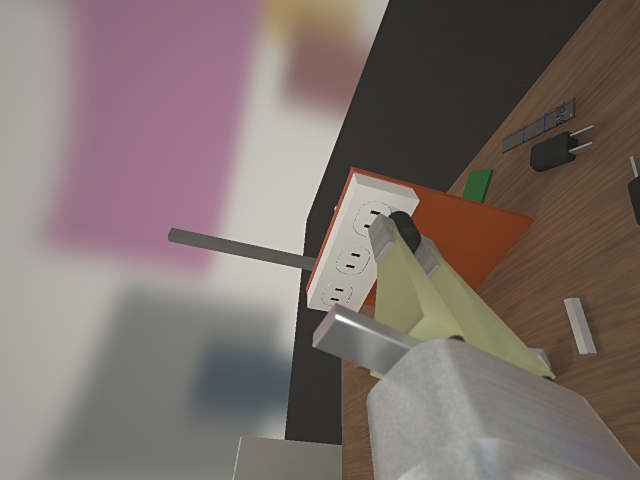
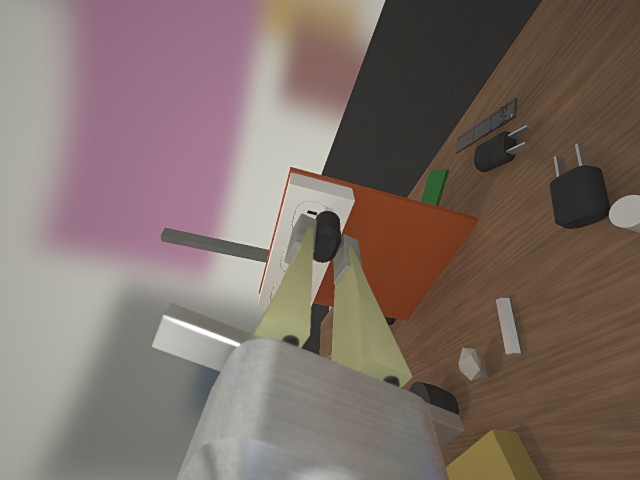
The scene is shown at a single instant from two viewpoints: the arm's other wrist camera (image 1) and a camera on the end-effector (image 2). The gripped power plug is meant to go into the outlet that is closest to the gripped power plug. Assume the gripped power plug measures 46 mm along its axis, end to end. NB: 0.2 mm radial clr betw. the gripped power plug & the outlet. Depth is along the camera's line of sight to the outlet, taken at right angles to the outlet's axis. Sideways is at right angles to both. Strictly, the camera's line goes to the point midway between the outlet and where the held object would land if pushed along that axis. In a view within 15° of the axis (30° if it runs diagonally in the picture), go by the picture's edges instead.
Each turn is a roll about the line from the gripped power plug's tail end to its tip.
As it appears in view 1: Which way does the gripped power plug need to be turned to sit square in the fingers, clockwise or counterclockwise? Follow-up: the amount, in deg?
Clockwise, 8.6°
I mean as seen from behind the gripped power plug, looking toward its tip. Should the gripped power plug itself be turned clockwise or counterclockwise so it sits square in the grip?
Clockwise
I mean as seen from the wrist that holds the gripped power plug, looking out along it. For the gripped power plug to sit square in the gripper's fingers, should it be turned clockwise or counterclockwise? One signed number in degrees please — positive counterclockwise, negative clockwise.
-8.6
